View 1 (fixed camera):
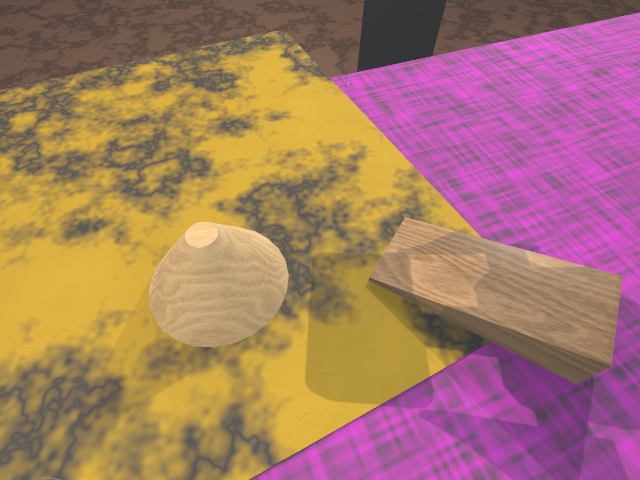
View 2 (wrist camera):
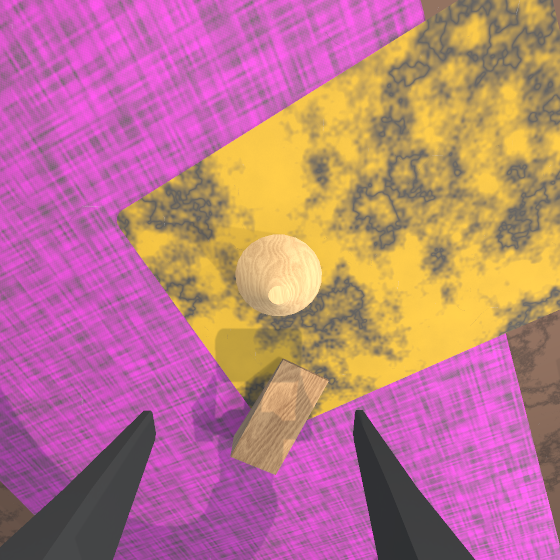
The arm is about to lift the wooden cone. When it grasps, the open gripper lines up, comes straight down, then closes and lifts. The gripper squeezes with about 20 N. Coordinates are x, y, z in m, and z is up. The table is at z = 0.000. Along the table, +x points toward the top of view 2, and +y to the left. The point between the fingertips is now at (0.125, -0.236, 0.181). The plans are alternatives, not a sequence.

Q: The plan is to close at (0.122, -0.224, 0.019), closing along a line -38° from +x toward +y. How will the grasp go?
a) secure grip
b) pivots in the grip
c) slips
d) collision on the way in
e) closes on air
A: c

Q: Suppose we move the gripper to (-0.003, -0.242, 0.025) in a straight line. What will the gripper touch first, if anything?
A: Nothing

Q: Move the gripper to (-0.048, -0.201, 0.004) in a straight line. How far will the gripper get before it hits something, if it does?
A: About 0.231 m
